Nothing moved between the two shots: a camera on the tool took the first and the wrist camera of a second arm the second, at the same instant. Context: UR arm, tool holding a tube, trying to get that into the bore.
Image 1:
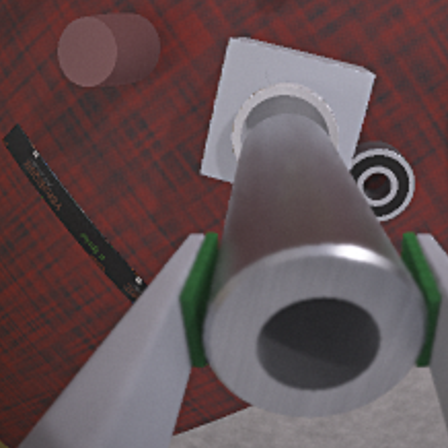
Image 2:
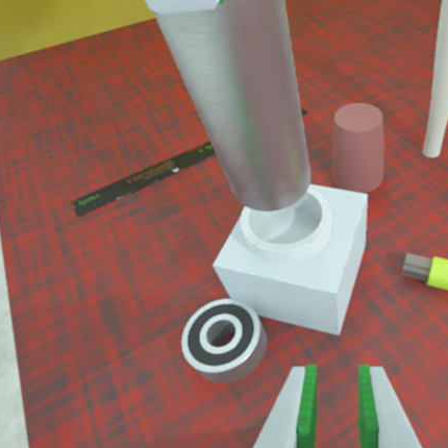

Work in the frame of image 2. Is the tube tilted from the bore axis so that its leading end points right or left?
right
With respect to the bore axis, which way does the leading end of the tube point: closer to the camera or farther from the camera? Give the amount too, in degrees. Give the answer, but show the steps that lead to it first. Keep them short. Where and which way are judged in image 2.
Leading end at [271, 179]
50 mm back along its center line: [239, 67]
If it were straight, that would be at [242, 58]
The difference has a component of 7.0 px closer to the camera
At about 1.62 px/mm, that's 7.0 / 1.62 = 4.3 mm
Its back end leans asin(4.3 / 50) = 5° that way, so its leading end points farther from the camera
So: 5° farther
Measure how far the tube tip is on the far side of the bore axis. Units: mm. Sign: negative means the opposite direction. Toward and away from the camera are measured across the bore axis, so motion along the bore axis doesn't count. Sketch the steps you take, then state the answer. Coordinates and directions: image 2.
Image 2: leading end at [271, 179], bore at [285, 214]
Image 1: leading end at [287, 161], bore at [284, 139]
Let g be the gap along the axis, d the offset away from image 2's camera, and s the offset to the right in image 2
s ≈ -2.5 mm
In image 2 it looks 15.4 mm out along the axis: 0.68 g + 0.74 d + 0.01 s = 15.4
In image 1 it looks 2.6 mm across the axis (right is positive): -0.87 d - 0.5 s = 2.6
Solving: g = 24.4 mm, d = -1.6 mm
So: -1.6
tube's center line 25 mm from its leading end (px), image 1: [291, 184]
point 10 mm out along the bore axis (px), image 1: [283, 145]
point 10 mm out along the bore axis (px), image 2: [282, 199]
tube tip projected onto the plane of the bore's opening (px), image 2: [280, 218]
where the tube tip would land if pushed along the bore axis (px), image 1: [290, 144]
